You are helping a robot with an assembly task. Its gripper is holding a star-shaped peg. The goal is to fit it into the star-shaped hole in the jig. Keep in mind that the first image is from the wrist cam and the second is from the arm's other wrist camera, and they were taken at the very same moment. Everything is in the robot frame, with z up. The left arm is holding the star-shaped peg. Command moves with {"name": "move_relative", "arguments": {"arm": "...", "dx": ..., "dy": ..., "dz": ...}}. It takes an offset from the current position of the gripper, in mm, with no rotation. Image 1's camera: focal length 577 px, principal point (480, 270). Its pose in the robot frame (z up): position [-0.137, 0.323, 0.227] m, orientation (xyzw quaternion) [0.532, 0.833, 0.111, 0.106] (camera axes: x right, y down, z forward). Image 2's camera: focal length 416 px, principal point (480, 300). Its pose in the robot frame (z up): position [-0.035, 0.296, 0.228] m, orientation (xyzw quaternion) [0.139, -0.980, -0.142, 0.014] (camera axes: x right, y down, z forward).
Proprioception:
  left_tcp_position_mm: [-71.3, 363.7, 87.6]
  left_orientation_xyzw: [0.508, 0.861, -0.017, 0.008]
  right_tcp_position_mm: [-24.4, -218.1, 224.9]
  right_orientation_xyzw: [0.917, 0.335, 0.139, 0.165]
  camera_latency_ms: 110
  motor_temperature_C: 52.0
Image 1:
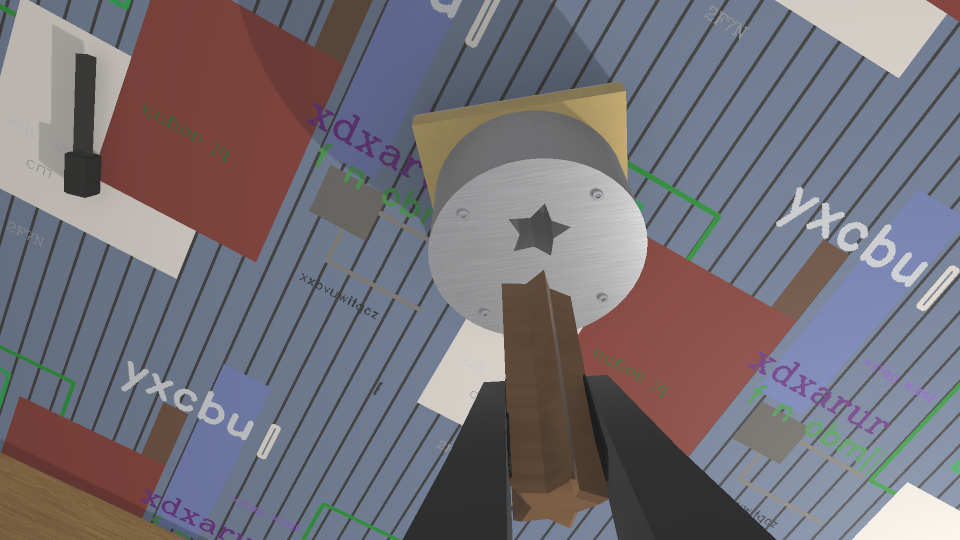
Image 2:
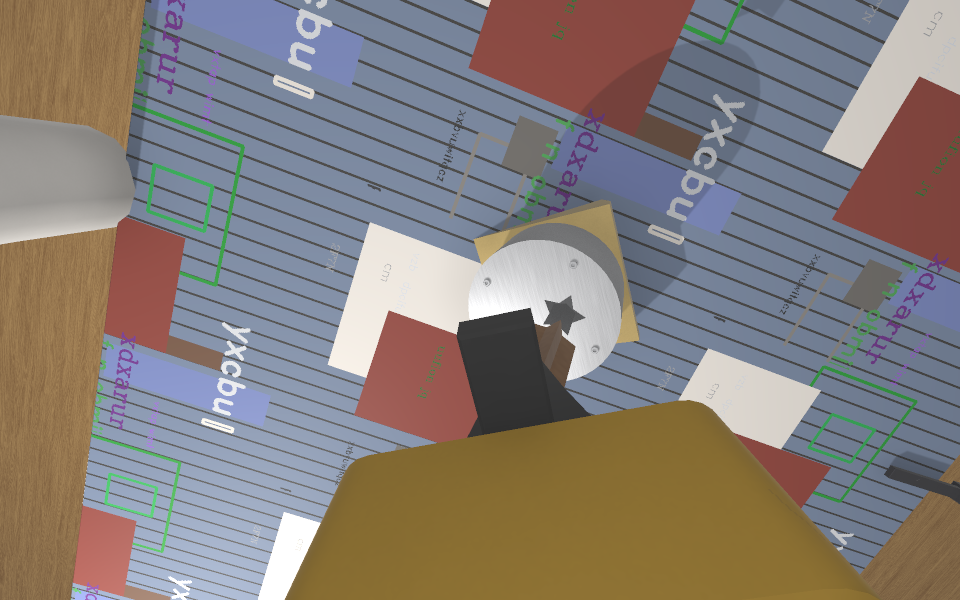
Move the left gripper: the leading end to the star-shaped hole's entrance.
{"name": "move_relative", "arguments": {"arm": "left", "dx": -12.2, "dy": -2.6, "dz": -37.7}}
